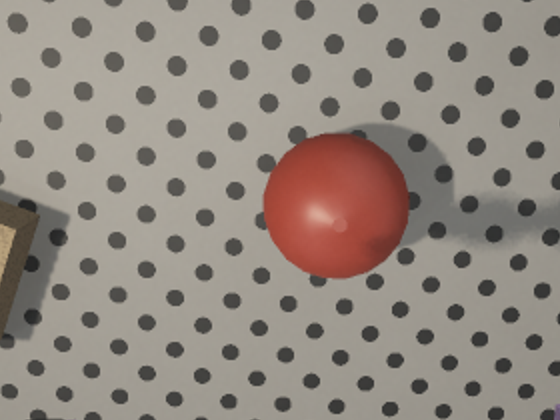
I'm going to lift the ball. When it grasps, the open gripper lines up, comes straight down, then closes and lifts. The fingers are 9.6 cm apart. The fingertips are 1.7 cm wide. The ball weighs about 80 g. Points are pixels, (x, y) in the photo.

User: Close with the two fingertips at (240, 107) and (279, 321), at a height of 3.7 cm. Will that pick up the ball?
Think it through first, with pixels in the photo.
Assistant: Way in: clear.
The fingers overlap it by 1.5 cm from their tips.
They meet a corner or a slope.
That's too steep for friction to hold.
Answer: No
